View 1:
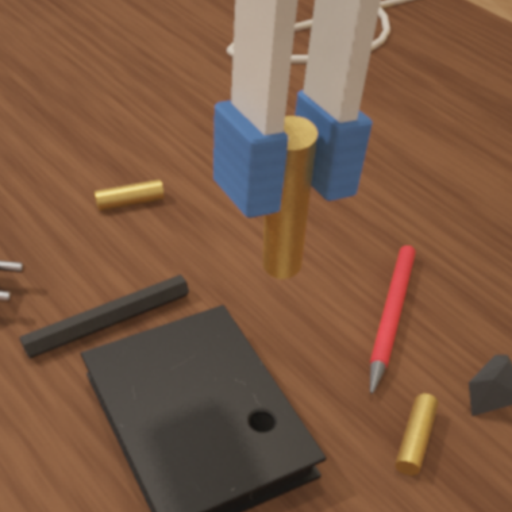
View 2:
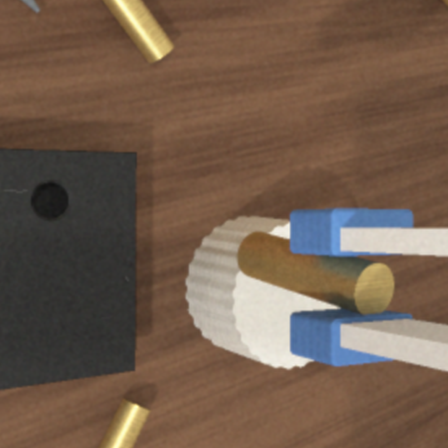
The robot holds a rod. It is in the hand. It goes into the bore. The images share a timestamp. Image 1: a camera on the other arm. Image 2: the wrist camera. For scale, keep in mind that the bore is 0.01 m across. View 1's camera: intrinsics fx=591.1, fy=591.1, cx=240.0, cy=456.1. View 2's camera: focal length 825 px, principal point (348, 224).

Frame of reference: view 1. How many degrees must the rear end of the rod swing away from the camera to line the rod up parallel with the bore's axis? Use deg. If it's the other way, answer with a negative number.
+6
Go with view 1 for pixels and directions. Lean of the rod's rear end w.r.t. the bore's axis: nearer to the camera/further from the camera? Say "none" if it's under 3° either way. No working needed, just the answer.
nearer
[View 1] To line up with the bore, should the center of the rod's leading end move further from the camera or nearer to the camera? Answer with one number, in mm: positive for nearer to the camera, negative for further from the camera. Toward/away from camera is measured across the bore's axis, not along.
-14
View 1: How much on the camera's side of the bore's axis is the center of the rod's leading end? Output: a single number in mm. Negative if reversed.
+14
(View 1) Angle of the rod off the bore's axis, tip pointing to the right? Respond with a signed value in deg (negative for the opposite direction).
+2
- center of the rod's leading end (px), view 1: (282, 263)
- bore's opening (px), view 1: (262, 420)
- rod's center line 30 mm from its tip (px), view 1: (290, 154)
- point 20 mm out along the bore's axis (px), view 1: (265, 388)
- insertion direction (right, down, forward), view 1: [-0.03, 0.52, 0.85]
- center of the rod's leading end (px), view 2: (256, 254)
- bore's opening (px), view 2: (51, 200)
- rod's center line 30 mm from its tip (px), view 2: (356, 284)
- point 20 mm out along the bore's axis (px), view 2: (78, 203)
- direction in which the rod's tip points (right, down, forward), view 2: [-0.67, -0.15, 0.72]
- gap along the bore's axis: 87 mm
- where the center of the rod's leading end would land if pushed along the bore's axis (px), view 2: (94, 225)
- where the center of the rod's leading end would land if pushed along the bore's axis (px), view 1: (260, 451)
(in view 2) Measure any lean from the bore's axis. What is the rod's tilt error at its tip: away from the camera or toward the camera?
The tip is off by 5° toward the camera.
